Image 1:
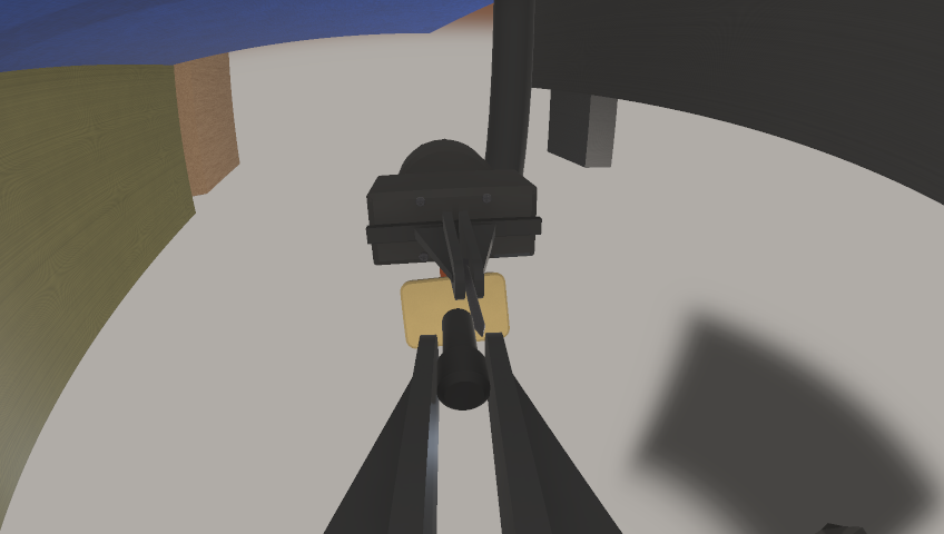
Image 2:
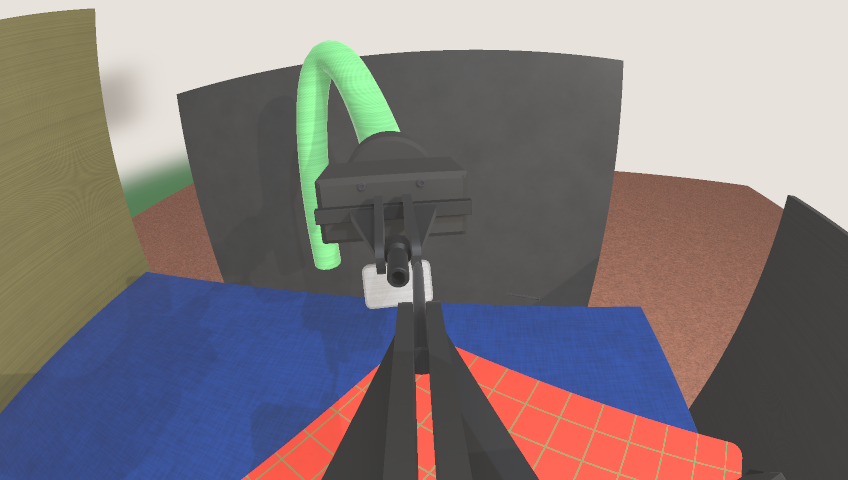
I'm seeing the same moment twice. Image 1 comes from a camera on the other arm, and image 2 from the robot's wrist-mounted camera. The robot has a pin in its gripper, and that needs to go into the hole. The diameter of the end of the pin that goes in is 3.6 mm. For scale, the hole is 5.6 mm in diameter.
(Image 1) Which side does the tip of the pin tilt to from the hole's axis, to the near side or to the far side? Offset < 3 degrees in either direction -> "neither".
neither

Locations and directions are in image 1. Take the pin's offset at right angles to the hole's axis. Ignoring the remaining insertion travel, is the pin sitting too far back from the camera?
Yes.

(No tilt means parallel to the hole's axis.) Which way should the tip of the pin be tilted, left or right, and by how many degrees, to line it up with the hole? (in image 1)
Left, 2.4 degrees
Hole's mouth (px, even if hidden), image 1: (457, 321)
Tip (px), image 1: (482, 336)
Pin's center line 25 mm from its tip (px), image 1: (471, 296)
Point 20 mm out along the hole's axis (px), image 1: (454, 288)
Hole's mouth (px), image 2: (398, 278)
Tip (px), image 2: (417, 261)
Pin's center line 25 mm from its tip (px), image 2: (419, 301)
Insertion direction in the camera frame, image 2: [-0.08, -0.39, 0.92]
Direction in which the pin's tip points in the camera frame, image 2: [-0.04, -0.40, 0.92]
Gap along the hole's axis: 4.6 mm
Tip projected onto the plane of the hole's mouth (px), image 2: (416, 256)
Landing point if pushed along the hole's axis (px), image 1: (483, 345)

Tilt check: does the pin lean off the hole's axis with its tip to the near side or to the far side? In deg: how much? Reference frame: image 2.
Near side, 0.4 degrees
